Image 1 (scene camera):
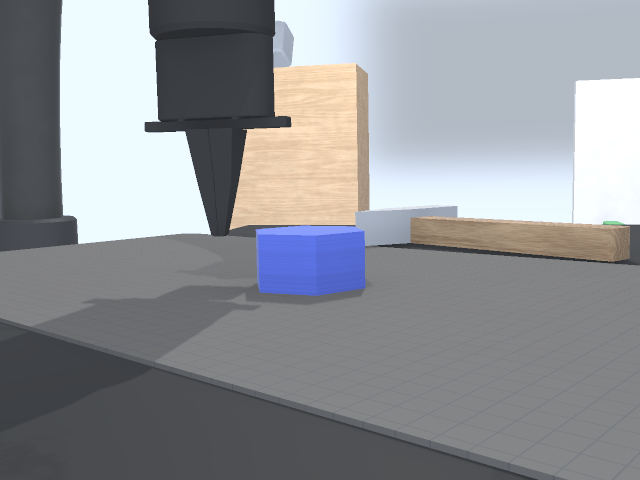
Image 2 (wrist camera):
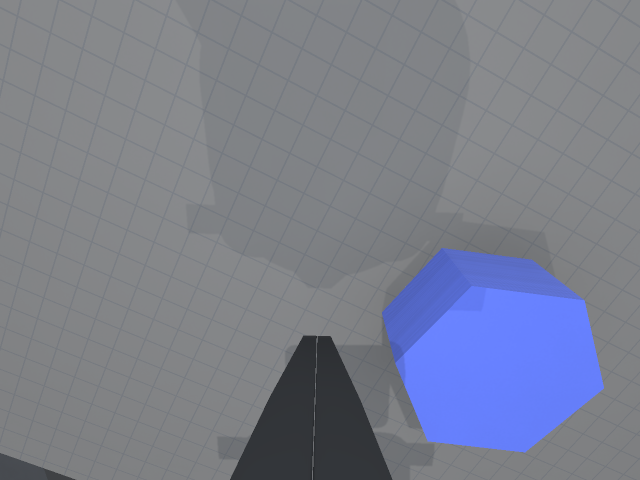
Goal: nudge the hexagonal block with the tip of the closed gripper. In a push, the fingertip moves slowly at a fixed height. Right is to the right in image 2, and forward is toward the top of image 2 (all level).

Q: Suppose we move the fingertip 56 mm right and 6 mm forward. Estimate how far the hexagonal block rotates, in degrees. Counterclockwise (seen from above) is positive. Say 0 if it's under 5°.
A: -25

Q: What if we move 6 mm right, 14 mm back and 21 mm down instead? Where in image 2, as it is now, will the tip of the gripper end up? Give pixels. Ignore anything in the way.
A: (334, 343)

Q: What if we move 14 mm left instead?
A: (272, 342)

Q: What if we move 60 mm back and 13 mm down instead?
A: (317, 454)

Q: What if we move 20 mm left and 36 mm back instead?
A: (260, 431)
